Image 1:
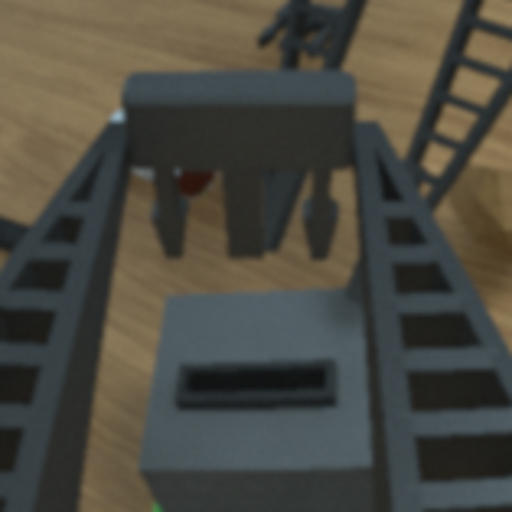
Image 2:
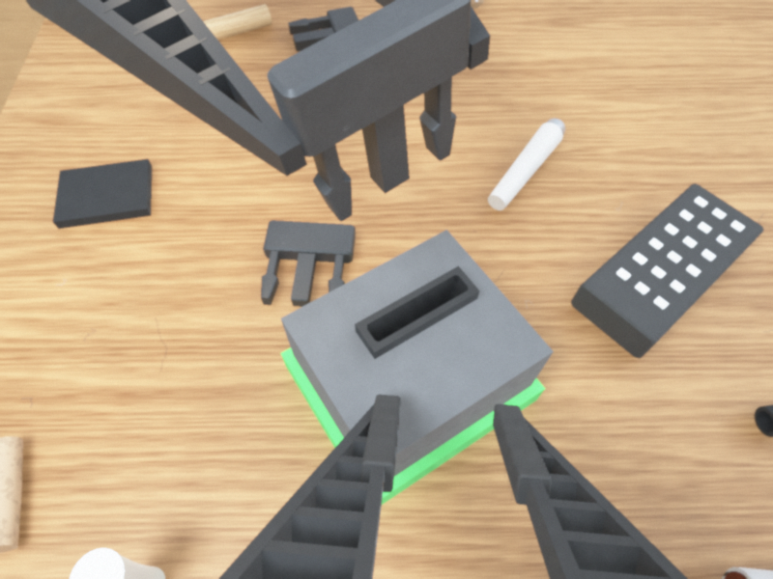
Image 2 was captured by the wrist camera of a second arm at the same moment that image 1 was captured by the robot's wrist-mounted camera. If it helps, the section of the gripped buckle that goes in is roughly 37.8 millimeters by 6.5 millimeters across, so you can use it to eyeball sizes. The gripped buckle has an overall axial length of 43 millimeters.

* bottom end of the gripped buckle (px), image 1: (246, 249)
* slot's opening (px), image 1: (255, 380)
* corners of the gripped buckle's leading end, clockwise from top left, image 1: (168, 237), (327, 237), (328, 260), (164, 259)
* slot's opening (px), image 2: (418, 307)
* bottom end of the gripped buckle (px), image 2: (390, 179)
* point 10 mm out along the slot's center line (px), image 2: (420, 292)
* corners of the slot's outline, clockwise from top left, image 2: (364, 325), (457, 273), (470, 289), (376, 343)
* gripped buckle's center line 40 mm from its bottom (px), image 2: (372, 42)
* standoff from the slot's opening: 60.6 mm
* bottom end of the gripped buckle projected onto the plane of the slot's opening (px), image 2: (388, 299)
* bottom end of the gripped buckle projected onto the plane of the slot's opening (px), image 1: (279, 405)

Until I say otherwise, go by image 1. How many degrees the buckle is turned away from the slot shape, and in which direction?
2° counterclockwise

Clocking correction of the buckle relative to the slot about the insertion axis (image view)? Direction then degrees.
CW 2 deg

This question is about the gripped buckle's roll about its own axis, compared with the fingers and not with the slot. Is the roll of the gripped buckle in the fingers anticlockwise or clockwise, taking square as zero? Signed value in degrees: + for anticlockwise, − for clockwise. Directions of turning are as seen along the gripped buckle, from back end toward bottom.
0

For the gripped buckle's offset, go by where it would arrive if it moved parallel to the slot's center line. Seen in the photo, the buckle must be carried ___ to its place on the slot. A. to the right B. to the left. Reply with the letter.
B

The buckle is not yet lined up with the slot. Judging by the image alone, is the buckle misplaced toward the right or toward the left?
Toward the right

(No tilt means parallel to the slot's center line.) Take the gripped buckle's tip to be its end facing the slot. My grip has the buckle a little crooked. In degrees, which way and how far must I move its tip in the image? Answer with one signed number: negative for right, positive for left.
-6°

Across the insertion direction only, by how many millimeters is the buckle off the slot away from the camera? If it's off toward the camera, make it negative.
-9.8 mm

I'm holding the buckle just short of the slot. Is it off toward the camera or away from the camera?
It's off toward the camera.

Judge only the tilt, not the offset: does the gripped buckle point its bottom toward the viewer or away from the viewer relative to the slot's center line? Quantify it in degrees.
away, 2 deg

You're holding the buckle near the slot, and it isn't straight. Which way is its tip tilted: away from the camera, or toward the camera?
away

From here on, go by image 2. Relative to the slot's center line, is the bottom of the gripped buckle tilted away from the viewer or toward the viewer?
away

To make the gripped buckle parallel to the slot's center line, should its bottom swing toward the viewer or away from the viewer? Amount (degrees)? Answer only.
toward, 3 deg
